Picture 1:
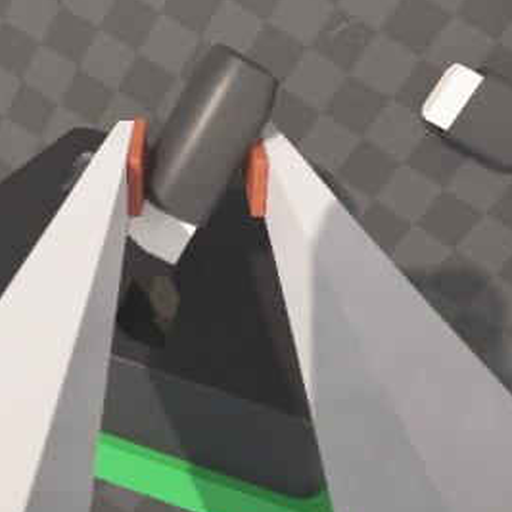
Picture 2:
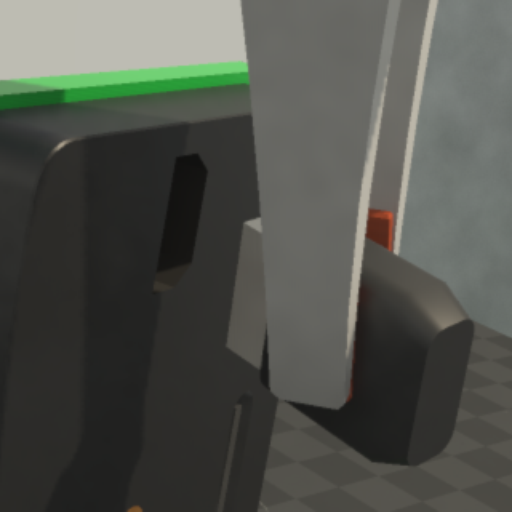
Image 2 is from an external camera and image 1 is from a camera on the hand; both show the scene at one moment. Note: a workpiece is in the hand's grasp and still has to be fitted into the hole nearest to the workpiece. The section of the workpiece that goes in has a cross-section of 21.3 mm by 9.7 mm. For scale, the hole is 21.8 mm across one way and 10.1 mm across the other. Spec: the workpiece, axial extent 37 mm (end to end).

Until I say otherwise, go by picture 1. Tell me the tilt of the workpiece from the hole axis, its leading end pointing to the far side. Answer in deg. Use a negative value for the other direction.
-5
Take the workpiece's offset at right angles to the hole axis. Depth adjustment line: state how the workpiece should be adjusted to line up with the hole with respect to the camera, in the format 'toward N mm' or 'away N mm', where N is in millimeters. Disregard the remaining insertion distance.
toward 6 mm
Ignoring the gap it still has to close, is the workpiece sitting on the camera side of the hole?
No
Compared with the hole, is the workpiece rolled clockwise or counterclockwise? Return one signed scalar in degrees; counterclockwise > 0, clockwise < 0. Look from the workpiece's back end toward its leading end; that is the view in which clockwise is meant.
11
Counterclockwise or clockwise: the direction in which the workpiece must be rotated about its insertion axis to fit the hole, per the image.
clockwise
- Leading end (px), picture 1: (151, 228)
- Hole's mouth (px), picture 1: (148, 305)
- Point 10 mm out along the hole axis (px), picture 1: (160, 259)
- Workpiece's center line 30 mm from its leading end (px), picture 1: (227, 94)
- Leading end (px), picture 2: (257, 276)
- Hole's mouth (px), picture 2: (182, 221)
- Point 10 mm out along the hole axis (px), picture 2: (236, 239)
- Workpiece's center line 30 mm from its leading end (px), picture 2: (401, 368)
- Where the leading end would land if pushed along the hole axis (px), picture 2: (189, 253)
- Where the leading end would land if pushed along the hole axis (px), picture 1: (137, 283)
